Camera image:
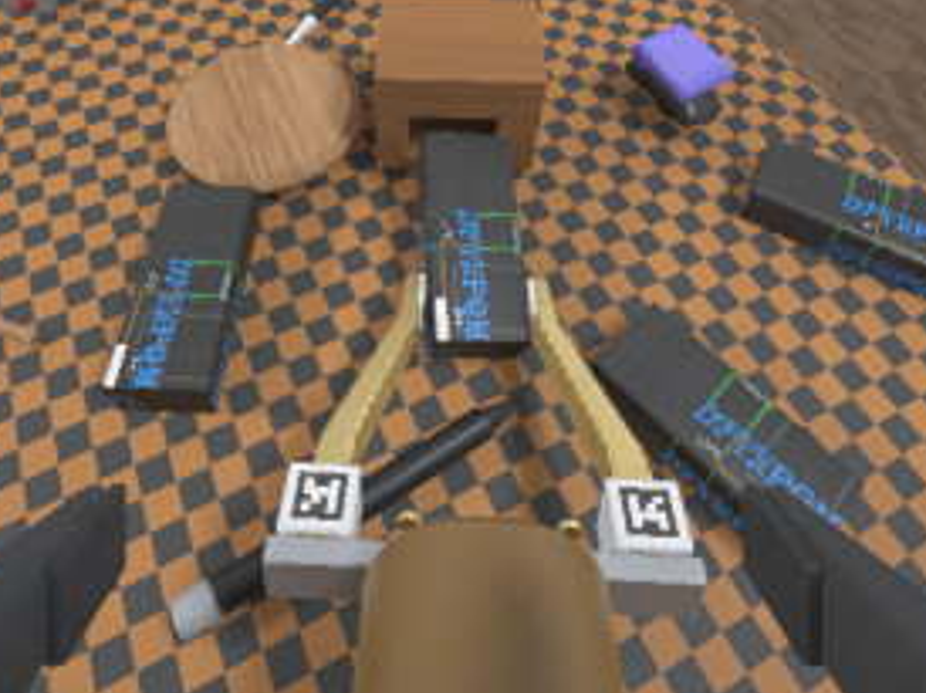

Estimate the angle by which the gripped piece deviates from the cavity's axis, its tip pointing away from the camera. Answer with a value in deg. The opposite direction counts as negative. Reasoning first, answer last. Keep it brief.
If it were straight, the gripped piece would be seen about 51° from end-on
It's seen about 61° from end-on
Its back end leans 61 - 51 = 10° farther from the camera, so its tip points closer to the camera
Answer: -10
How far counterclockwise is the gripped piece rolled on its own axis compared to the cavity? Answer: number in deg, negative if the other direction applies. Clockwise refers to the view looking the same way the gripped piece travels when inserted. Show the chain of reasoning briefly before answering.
Across its tip, its midline runs from (420, 143) to (503, 149)
Matched to the cavity, that would run from (419, 147) to (505, 145)
So it's rolled about 11° clockwise
Answer: -11
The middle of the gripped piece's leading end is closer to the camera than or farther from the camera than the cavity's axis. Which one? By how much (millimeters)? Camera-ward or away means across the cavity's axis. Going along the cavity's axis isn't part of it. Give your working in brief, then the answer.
Tip at (462, 146), cavity at (453, 139)
Gap along the axis ≈ 2.7 mm
Pushed straight in, it lands at (462, 140)
Its miss has a component of 2.0 px farther from the camera
Scale that way ≈ 1.69 px/mm
Offset = 2.0 / 1.69 = 1.2 mm
Answer: farther, 1.2 mm
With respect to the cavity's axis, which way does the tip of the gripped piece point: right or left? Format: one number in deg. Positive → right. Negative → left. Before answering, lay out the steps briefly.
Tip at (462, 146)
50 mm back along its center line: (472, 276)
If it were straight, that would be at (464, 266)
The difference has a component of 7.3 px right
At about 3.01 px/mm, that's 7.3 / 3.01 = 2.4 mm
Its back end leans asin(2.4 / 50) = 3° that way, so its tip points left
Answer: -3
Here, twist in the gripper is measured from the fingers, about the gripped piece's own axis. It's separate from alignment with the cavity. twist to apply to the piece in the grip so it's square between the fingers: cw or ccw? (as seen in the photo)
ccw
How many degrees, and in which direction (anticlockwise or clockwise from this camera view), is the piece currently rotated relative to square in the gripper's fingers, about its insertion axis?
12°, clockwise
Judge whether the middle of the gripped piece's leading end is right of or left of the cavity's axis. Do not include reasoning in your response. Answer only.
right
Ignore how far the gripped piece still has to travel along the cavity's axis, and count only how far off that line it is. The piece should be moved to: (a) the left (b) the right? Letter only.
a
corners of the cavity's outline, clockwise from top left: (408, 120), (499, 122), (495, 156), (408, 155)
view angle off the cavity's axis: 51 degrees
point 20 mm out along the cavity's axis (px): (453, 182)
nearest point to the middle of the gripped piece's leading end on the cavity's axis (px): (453, 144)
